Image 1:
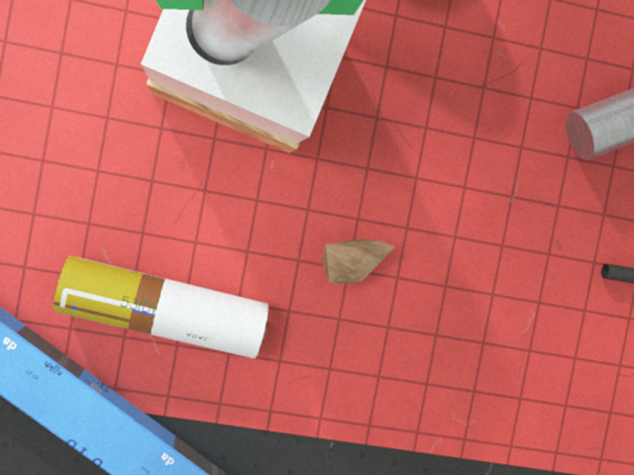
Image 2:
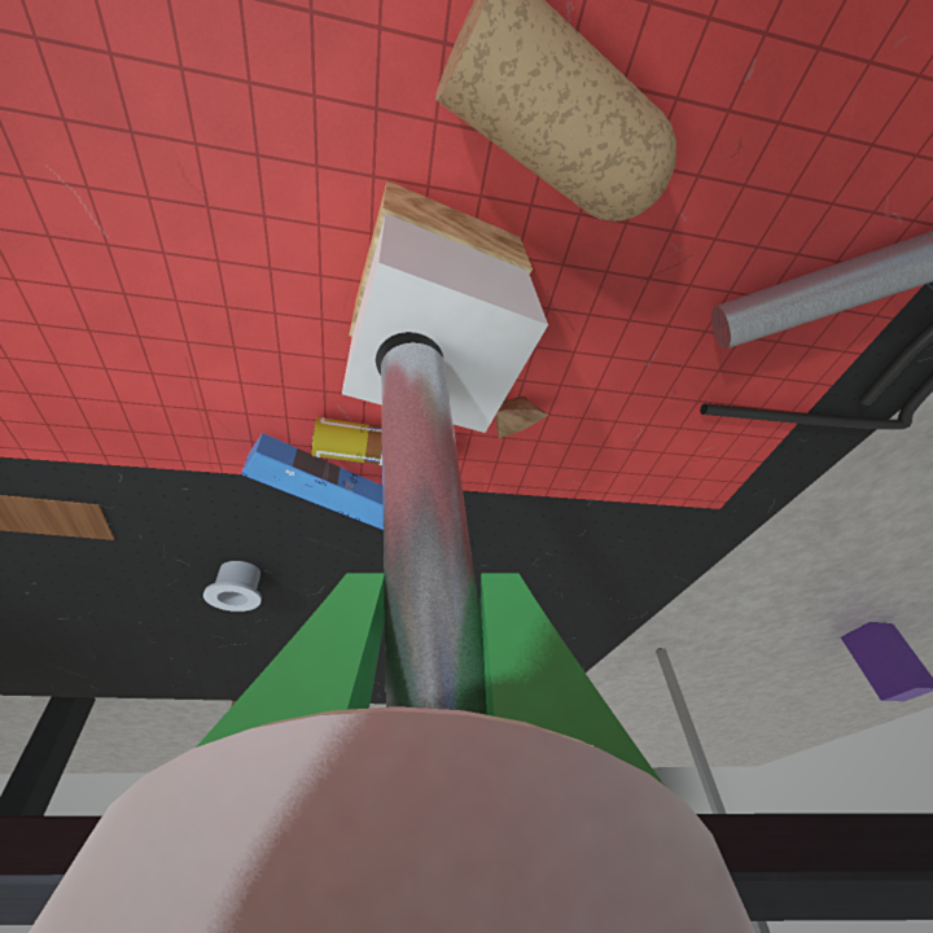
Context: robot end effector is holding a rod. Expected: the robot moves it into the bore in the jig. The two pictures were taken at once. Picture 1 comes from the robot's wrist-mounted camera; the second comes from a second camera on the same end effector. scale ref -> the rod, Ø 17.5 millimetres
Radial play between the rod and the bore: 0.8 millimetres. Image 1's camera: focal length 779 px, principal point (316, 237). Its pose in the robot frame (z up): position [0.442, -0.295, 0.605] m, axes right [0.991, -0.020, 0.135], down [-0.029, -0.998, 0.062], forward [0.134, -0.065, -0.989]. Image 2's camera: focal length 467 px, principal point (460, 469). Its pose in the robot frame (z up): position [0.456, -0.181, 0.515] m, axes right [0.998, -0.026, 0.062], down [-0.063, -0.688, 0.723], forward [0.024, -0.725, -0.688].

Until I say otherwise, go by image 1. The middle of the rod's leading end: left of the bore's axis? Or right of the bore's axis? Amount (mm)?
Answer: 1 mm right
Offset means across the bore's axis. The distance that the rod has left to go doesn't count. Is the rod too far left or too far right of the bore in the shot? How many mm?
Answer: Right, 1 mm
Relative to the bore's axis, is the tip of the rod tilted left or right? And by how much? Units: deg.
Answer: 3° left
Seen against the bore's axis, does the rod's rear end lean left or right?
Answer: Right
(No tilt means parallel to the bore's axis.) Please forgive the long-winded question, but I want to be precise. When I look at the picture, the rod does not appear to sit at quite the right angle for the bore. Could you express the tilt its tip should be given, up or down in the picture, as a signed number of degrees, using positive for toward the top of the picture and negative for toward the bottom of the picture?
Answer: -6°
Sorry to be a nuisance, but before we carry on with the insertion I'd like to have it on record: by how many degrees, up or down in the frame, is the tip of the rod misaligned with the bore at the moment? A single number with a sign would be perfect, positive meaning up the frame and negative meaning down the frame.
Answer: +6°
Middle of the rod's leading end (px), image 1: (227, 25)
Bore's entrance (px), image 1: (223, 27)
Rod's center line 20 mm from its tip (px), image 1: (234, 16)
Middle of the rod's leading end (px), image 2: (413, 369)
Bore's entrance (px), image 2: (410, 362)
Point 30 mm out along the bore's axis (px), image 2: (408, 435)
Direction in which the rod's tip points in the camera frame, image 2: [-0.11, -0.79, 0.60]
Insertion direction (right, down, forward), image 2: [-0.06, -0.72, 0.69]
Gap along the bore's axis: 3 mm
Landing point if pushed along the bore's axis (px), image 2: (413, 362)
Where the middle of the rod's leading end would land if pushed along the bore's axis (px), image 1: (227, 27)
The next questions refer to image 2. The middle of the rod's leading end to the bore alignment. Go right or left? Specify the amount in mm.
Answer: 1 mm left
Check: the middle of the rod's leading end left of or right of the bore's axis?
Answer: Right
